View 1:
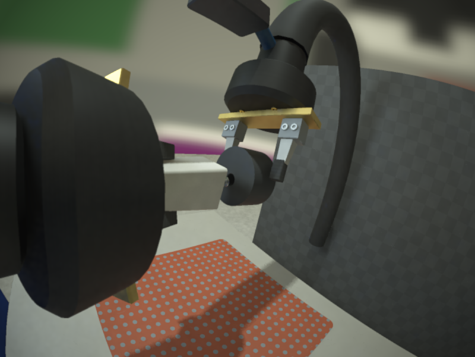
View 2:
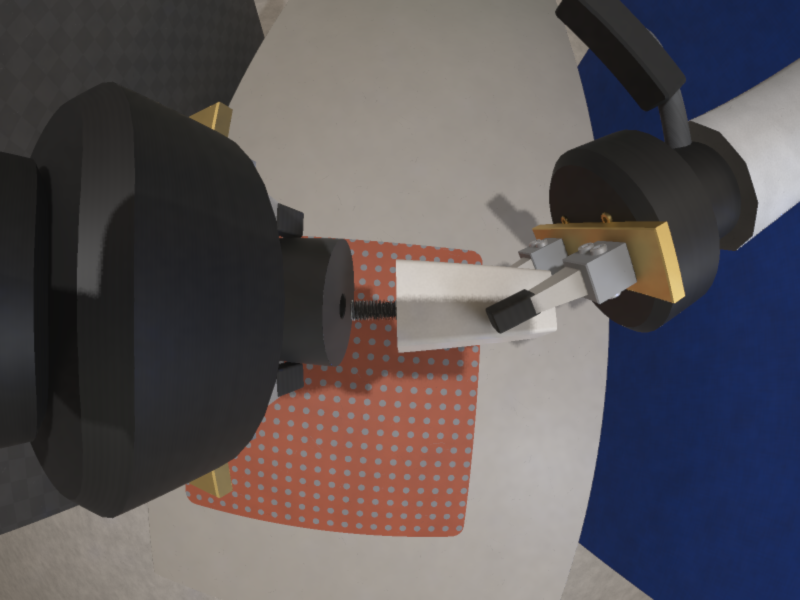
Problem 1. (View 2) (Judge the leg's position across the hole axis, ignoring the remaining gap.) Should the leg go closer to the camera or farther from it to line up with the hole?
Closer

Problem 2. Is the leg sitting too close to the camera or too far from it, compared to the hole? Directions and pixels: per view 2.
Too far

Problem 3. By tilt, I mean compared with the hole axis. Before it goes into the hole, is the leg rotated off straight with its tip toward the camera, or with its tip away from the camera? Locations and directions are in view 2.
It's rotated with its tip toward the camera.

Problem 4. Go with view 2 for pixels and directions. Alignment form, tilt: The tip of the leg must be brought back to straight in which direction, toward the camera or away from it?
The tip must be brought back 3° away from the camera.

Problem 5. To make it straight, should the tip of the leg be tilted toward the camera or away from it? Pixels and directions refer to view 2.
The tip should be tilted 3° away from the camera.

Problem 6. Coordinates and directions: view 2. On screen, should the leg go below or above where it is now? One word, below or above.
above

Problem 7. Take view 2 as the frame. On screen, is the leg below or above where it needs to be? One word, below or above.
below

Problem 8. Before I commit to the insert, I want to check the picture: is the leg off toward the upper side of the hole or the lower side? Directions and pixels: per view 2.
It's off toward the lower side in the picture.

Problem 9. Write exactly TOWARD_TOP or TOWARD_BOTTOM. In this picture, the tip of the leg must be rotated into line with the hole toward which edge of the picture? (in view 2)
TOWARD_TOP

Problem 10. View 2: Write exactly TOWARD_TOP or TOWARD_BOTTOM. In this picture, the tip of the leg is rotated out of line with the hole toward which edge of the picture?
TOWARD_BOTTOM
